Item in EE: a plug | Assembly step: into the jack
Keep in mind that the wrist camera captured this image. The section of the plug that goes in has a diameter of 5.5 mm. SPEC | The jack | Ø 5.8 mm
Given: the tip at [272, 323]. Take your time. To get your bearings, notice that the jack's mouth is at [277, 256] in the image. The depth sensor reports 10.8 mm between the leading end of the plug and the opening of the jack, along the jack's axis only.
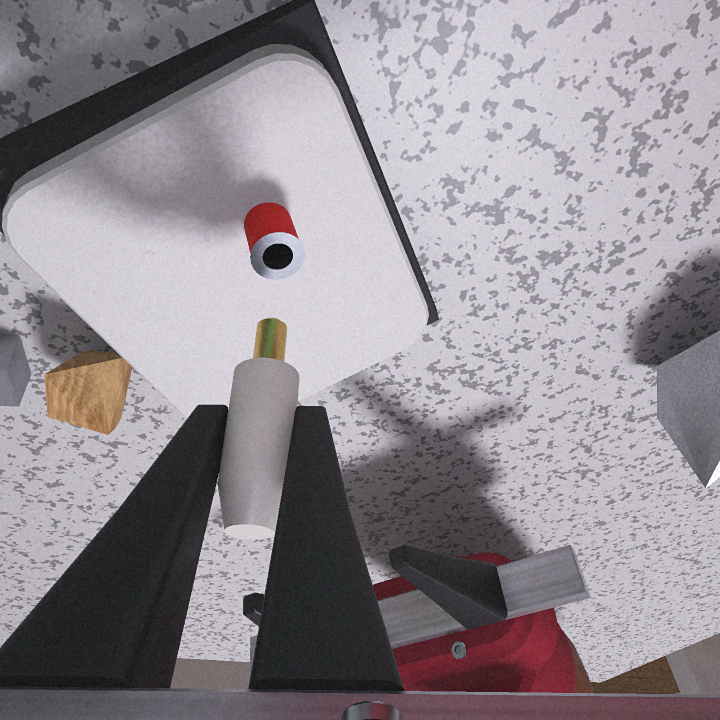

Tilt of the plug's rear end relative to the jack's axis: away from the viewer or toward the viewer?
Away
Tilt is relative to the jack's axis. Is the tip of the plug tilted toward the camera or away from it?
toward
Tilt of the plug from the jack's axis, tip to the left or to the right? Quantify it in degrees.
16.9 degrees right
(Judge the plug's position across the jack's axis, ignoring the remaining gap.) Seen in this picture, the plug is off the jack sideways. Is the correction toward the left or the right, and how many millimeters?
Toward the right, 4.3 mm
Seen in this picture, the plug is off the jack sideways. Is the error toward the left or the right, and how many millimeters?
Toward the left, 4.3 mm
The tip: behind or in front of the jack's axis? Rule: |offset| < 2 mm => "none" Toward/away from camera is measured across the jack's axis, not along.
Behind
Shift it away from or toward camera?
Toward
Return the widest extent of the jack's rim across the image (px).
31
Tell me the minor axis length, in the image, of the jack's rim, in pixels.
26
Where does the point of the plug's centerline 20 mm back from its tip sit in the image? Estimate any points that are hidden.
[261, 422]
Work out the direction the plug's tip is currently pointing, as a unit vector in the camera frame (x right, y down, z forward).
[0.01, -0.84, 0.54]
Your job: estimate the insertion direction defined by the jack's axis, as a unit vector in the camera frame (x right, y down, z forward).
[-0.26, -0.66, 0.70]
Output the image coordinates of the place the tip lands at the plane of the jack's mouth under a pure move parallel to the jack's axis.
[263, 289]
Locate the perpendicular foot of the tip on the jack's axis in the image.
[288, 289]
